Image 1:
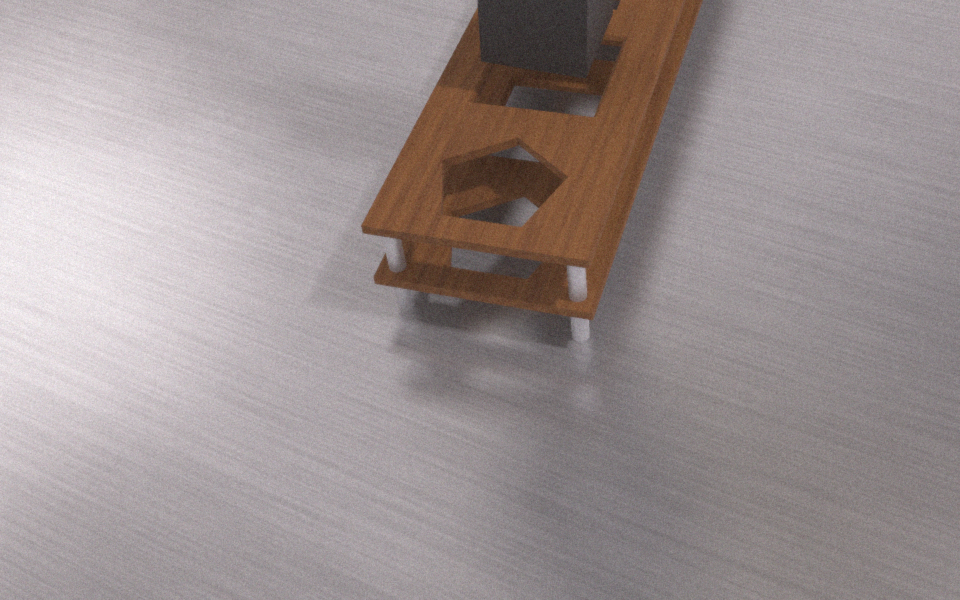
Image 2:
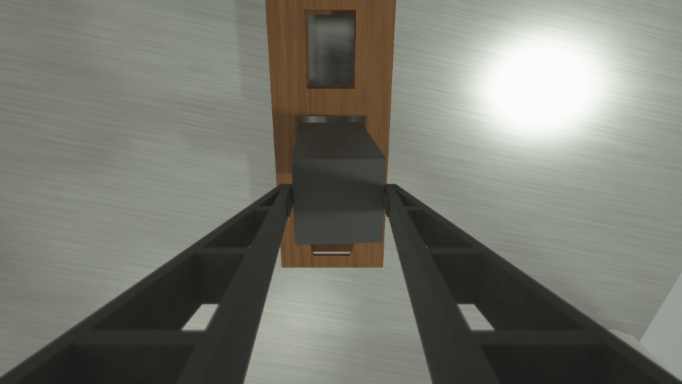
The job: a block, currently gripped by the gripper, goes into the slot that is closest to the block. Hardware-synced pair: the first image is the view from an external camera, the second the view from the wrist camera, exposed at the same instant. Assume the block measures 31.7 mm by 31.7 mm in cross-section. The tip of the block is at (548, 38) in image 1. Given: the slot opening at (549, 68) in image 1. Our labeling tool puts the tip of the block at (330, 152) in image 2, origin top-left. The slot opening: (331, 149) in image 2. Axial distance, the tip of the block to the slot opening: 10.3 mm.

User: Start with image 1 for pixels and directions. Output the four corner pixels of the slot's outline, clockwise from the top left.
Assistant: (508, 26), (623, 38), (593, 114), (472, 100)
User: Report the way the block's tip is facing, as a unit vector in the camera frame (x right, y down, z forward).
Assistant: [0.05, 0.67, 0.74]
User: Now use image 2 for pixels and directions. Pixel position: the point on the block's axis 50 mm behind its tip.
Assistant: (335, 182)
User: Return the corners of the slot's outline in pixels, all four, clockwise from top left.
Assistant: (296, 116), (364, 116), (363, 181), (299, 181)
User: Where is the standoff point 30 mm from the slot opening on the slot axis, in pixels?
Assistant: (329, 164)
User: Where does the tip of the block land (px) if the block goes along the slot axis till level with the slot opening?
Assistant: (331, 147)
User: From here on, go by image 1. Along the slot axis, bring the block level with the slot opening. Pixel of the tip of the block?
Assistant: (550, 66)
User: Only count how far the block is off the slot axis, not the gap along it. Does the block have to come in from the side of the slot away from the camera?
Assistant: Yes
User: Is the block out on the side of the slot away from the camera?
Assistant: Yes
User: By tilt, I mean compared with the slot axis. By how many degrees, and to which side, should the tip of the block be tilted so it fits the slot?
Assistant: 3° to the right
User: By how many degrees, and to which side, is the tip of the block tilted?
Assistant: 3° to the left
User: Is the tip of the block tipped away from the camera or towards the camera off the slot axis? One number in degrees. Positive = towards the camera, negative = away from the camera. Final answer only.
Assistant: -1
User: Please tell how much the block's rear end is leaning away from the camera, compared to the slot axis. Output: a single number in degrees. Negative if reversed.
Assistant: -1
